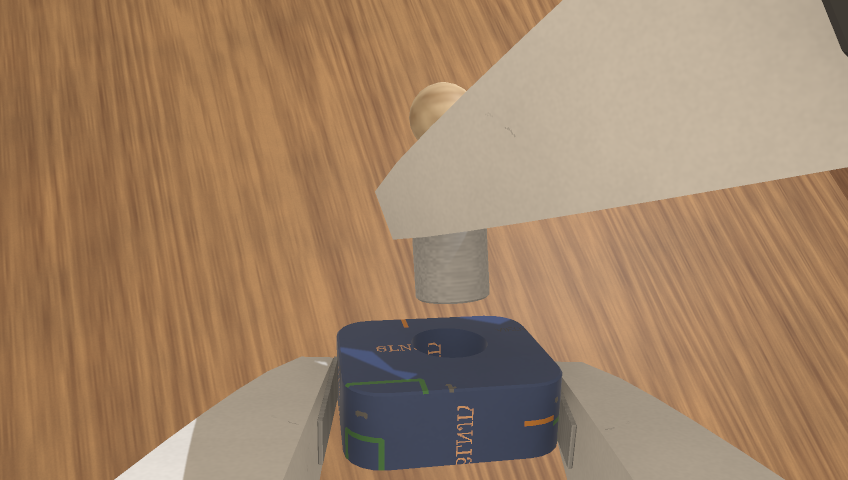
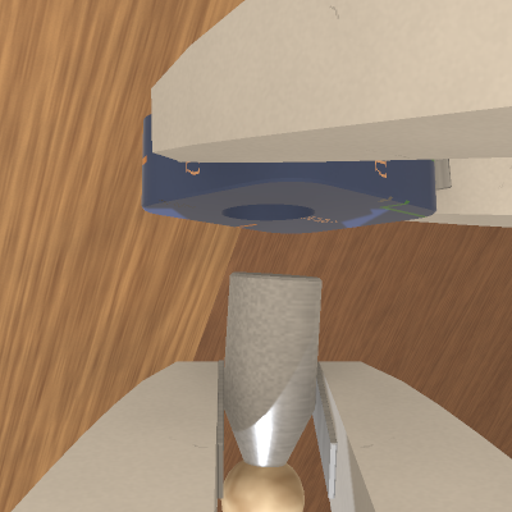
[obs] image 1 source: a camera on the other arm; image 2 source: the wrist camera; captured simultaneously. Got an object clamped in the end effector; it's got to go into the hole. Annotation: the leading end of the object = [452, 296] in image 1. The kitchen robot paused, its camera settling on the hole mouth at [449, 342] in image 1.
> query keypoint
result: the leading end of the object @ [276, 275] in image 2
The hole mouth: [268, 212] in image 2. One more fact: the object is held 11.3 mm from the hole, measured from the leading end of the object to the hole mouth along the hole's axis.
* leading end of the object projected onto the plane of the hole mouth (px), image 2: [275, 211]
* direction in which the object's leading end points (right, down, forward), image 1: [0.06, 0.99, 0.11]
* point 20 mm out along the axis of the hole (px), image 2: [269, 325]
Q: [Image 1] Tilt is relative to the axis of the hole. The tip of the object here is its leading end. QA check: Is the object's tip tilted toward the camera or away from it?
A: The tip is tilted 7.0° toward the camera.
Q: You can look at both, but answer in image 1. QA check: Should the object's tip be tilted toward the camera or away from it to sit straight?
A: The tip should be tilted 7.0° away from the camera.
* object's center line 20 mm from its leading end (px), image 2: [269, 389]
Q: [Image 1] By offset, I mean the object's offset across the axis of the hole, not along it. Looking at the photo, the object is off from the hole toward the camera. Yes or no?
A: Yes
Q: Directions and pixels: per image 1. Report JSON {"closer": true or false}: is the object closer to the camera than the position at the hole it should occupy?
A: {"closer": true}
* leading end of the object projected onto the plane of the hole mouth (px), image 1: [451, 345]
